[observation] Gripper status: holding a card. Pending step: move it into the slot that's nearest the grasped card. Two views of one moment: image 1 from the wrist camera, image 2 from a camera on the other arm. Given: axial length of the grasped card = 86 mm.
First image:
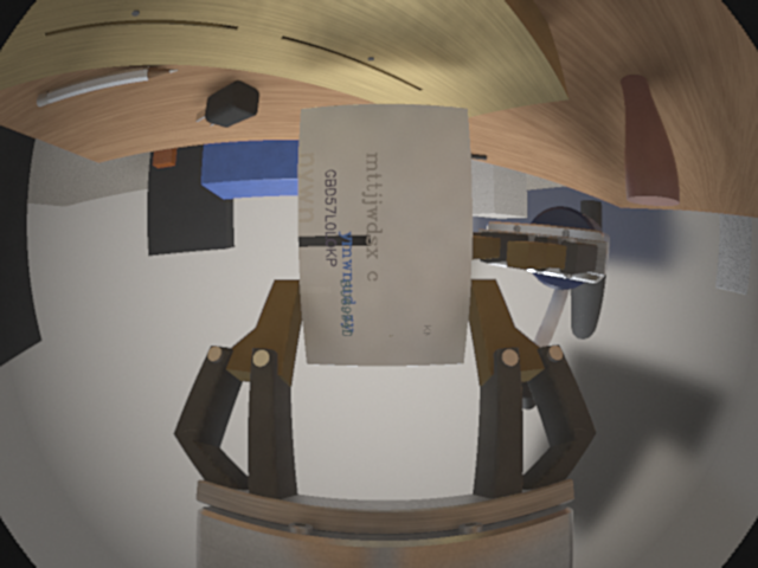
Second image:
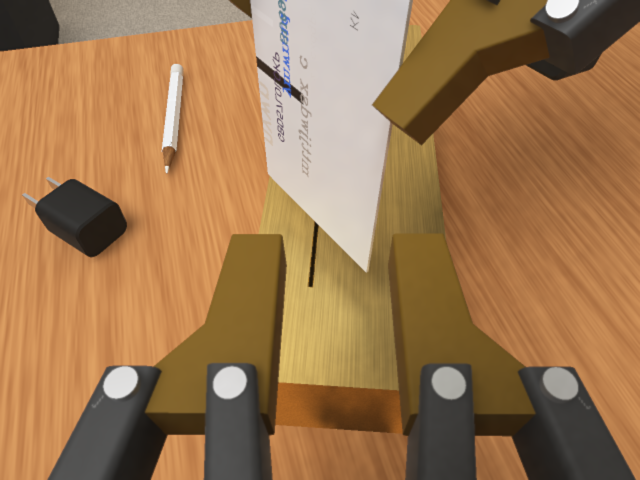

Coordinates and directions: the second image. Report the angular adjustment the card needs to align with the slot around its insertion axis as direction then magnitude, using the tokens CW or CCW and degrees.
CW 42

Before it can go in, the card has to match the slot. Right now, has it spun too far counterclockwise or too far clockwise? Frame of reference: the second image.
counterclockwise

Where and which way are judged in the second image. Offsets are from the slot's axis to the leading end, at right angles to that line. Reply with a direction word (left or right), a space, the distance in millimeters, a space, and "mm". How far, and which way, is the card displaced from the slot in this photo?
left 0.8 mm

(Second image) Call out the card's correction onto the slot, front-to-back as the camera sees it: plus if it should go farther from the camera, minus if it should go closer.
+8.7 mm
